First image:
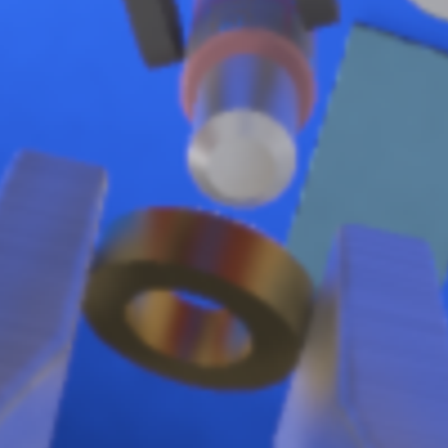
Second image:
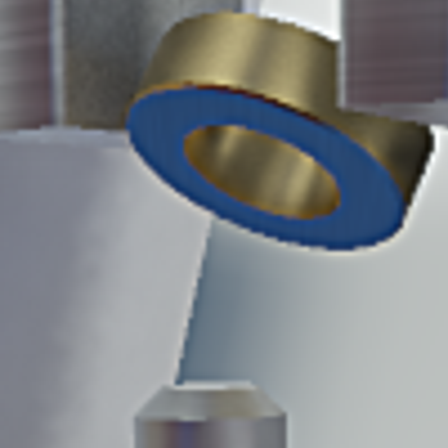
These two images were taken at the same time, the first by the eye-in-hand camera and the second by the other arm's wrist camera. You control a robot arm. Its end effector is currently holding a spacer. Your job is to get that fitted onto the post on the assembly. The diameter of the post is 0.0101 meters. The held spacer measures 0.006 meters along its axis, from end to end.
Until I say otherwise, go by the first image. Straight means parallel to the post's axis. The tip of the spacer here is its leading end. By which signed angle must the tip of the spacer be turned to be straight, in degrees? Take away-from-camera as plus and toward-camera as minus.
+30°

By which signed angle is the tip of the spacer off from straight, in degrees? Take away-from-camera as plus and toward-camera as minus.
-30°

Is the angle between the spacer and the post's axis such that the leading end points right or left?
Right

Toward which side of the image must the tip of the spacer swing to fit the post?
Left

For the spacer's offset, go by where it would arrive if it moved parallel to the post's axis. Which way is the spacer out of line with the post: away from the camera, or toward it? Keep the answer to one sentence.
It is out of line away from the camera.

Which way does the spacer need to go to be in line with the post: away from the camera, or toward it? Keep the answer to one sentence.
It needs to go toward the camera.

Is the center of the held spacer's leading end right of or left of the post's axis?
Left
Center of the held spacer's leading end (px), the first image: x=207, y=273
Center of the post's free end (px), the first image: x=241, y=168
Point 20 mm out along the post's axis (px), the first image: x=232, y=266
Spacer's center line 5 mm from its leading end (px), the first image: x=191, y=319
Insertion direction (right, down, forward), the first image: [0.08, -0.48, 0.87]
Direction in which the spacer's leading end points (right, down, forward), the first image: [0.29, -0.82, 0.50]
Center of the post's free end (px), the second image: x=209, y=386
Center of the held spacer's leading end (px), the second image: x=261, y=173
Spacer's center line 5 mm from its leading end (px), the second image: x=288, y=113
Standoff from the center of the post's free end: 14.2 mm
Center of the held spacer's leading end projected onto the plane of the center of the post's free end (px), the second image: x=262, y=383
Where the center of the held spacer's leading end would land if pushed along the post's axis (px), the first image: x=215, y=203
